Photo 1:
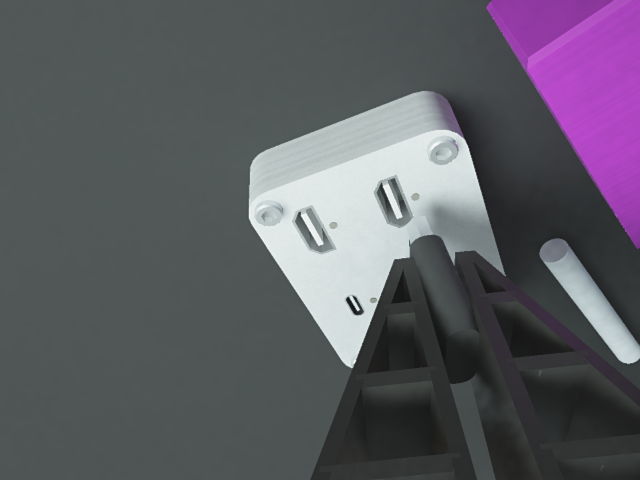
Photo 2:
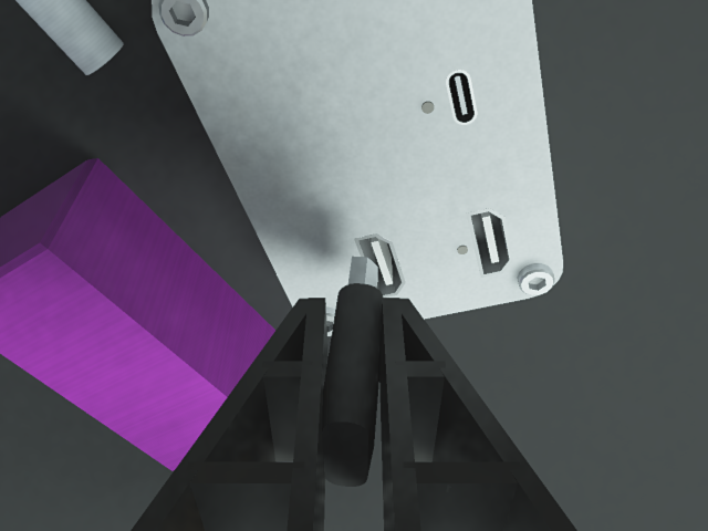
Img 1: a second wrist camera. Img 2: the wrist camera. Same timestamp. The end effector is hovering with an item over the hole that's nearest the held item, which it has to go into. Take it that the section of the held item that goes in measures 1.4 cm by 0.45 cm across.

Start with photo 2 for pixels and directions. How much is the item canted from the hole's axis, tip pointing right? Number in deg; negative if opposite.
5
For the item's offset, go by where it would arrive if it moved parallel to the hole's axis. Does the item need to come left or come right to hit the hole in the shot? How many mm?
Right, 3.3 mm
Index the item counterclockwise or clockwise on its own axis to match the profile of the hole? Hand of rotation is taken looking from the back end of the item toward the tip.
Counterclockwise
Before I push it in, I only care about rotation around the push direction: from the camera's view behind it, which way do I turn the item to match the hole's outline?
Counterclockwise
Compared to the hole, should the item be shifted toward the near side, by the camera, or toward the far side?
Toward the far side, 3.7 mm.
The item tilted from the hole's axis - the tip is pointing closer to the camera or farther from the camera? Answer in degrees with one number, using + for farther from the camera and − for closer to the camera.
-1
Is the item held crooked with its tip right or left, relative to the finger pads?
Right
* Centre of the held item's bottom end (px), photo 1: (414, 239)
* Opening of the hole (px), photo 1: (393, 204)
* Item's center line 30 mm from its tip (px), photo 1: (454, 340)
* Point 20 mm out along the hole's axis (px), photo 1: (407, 263)
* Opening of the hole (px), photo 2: (382, 266)
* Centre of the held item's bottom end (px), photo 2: (364, 285)
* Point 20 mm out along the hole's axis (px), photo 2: (385, 344)
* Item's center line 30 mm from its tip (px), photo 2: (348, 429)
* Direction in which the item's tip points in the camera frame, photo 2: [0.09, -0.67, 0.74]
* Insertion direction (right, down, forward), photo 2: [0.01, -0.65, 0.76]
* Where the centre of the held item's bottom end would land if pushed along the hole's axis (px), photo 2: (364, 251)
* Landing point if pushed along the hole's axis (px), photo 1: (407, 213)
